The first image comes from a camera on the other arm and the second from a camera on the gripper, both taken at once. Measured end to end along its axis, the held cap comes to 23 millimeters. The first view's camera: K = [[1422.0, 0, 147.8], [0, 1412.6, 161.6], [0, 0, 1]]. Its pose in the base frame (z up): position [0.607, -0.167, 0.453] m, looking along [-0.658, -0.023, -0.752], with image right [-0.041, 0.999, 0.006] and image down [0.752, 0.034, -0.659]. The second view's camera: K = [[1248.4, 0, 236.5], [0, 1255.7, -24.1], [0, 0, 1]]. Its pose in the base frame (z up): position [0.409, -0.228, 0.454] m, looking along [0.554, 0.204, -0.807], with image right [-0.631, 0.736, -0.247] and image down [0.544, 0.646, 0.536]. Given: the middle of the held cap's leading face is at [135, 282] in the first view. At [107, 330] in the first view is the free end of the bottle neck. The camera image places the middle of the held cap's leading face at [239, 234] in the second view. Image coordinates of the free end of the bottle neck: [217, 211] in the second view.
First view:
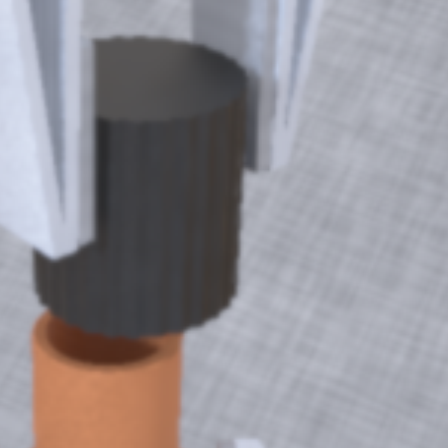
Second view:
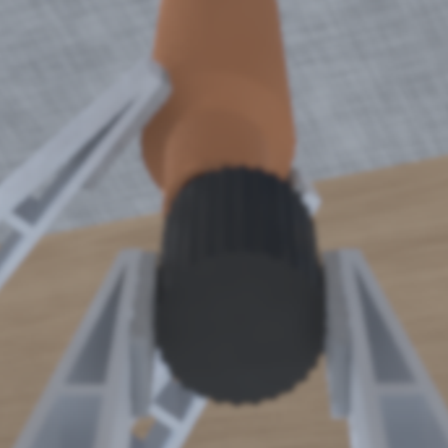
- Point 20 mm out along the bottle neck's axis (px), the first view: [109, 156]
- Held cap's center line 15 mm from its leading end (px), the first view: [137, 150]
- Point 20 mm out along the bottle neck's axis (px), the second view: [217, 287]
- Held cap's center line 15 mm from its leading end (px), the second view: [240, 294]
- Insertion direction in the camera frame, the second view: [-0.01, -0.29, 0.96]
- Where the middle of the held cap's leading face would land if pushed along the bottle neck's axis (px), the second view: [238, 216]
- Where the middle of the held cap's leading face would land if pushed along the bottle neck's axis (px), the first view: [134, 324]

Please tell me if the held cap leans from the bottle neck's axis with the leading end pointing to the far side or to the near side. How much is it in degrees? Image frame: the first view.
0 deg

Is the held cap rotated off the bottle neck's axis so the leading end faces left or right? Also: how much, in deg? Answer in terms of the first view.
0 deg

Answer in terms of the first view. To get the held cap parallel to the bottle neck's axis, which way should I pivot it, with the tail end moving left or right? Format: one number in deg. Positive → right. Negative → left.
0
